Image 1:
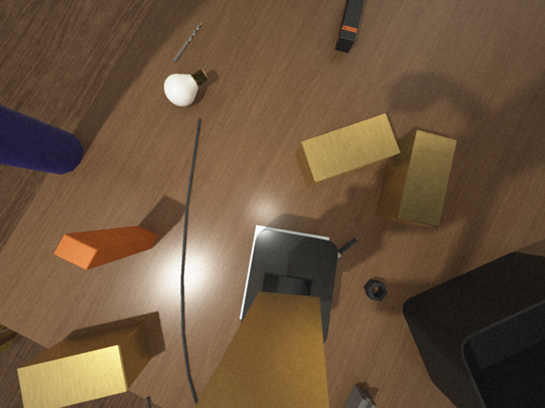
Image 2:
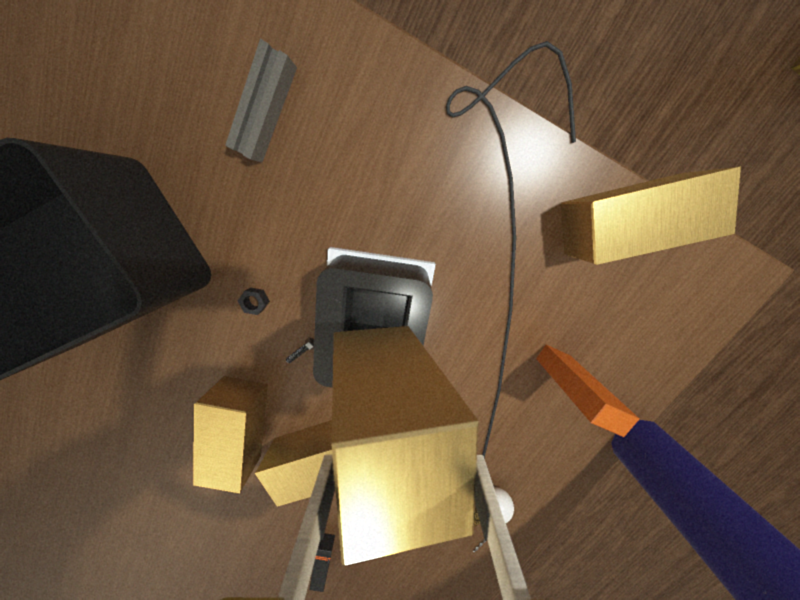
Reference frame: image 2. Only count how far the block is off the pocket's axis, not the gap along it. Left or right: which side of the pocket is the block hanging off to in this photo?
right
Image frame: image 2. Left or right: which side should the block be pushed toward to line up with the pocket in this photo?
left
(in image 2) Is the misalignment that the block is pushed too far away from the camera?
Yes
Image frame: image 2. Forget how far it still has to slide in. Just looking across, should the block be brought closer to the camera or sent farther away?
closer
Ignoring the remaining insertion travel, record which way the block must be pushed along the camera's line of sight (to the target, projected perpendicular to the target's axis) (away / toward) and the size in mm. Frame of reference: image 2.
Toward, 2.1 mm
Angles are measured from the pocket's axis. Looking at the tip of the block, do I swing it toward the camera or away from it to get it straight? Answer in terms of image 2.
Toward
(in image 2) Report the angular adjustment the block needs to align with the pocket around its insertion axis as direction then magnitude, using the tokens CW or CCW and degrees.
CW 8.5
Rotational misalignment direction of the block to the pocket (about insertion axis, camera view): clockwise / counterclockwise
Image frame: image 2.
counterclockwise
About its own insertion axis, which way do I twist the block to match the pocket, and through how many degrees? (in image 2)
Clockwise, through 8.5 degrees.
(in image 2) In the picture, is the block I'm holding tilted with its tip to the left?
Yes
